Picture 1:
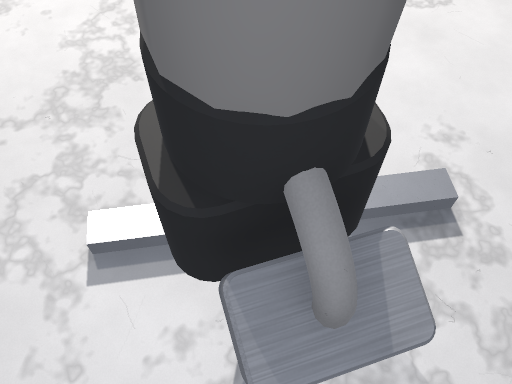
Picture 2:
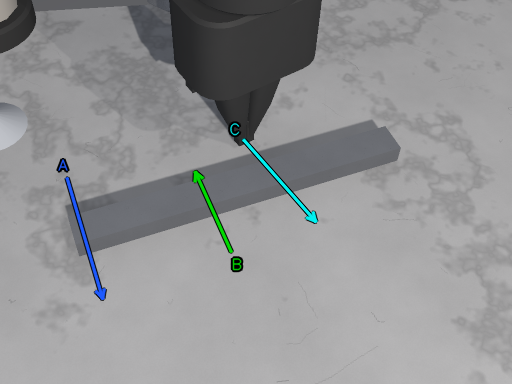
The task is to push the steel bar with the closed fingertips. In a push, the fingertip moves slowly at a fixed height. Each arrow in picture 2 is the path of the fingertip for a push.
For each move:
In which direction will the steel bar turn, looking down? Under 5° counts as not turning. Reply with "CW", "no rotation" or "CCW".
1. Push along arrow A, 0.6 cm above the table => CCW
